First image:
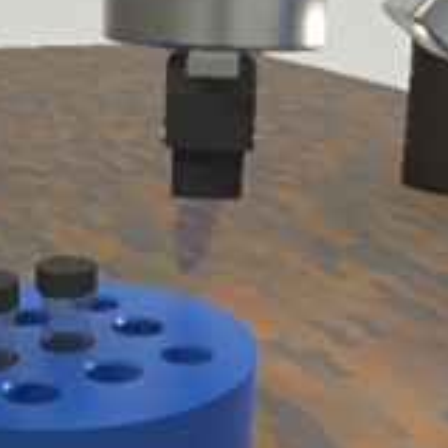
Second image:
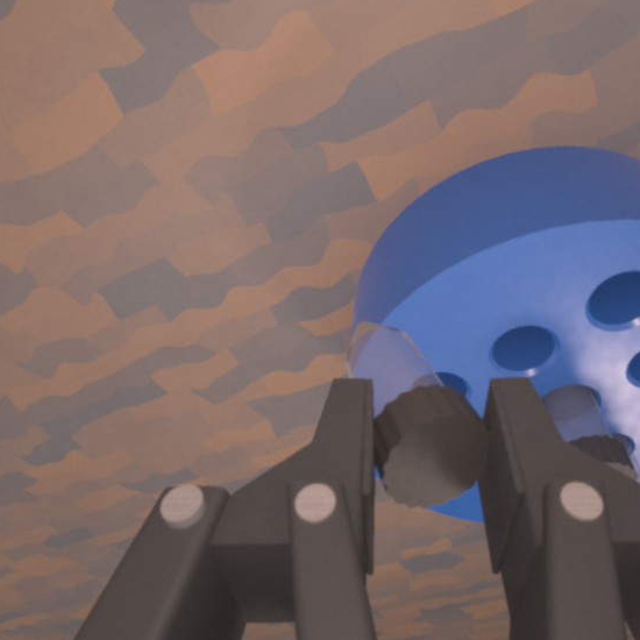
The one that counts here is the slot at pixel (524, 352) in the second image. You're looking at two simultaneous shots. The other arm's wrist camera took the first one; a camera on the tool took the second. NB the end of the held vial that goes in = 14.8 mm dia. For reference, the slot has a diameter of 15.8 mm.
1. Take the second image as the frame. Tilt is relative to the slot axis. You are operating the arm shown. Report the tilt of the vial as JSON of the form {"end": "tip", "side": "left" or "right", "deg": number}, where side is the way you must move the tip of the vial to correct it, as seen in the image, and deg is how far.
{"end": "tip", "side": "right", "deg": 19}
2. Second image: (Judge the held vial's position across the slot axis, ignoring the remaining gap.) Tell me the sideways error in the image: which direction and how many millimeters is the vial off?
Left, 37.0 mm
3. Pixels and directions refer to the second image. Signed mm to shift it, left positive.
-37.0 mm
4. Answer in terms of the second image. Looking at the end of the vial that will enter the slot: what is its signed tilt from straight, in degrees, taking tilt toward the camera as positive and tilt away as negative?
-7°
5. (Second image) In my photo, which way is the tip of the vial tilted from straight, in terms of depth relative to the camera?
Away from the camera
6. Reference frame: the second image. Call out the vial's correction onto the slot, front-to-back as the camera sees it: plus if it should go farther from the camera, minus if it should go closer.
+21.0 mm
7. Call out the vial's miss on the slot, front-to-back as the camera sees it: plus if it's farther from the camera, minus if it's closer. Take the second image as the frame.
-21.0 mm
